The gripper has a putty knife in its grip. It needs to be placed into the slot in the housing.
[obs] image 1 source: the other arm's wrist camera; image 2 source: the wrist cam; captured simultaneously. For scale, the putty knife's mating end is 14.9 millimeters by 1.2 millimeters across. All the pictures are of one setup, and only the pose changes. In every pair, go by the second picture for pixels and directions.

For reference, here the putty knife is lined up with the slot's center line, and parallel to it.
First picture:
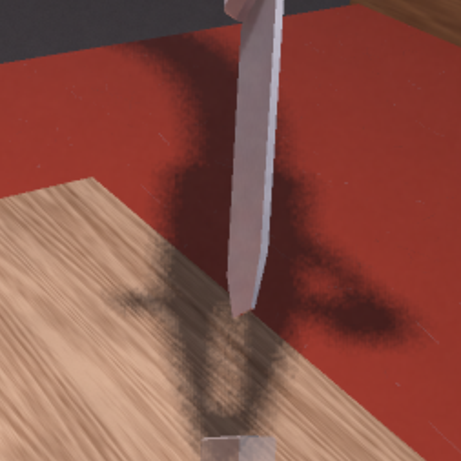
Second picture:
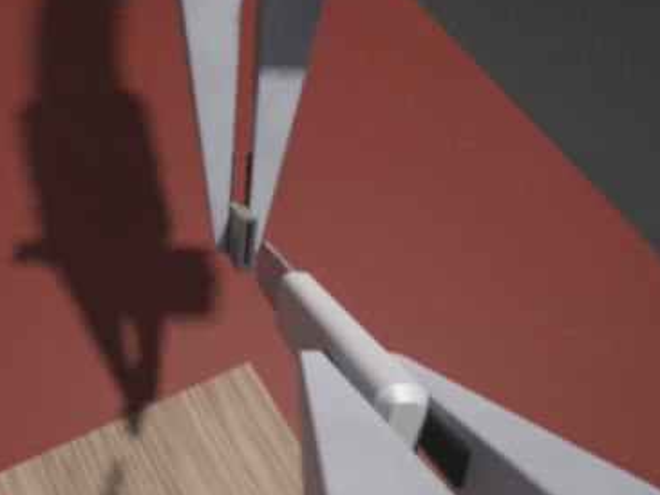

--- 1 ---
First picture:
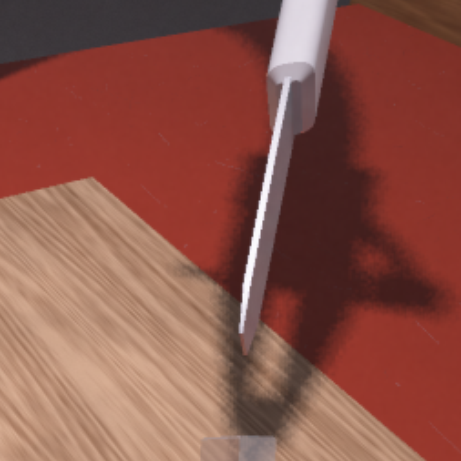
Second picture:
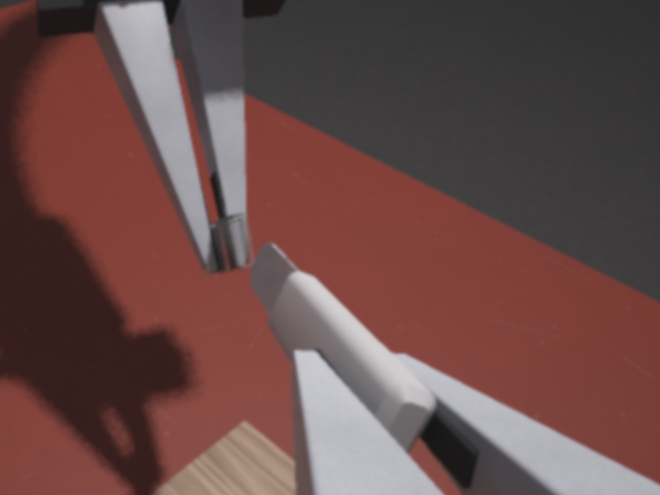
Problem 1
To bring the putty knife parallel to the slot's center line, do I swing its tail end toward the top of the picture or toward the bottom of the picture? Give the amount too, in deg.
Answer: up, 14.4°
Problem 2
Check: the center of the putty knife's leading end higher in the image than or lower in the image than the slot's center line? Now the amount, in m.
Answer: lower, 0.0068 m
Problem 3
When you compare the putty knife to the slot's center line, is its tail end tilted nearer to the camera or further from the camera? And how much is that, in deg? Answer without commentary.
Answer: nearer, 14.7°
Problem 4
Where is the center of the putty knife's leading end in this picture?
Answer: x=256, y=258
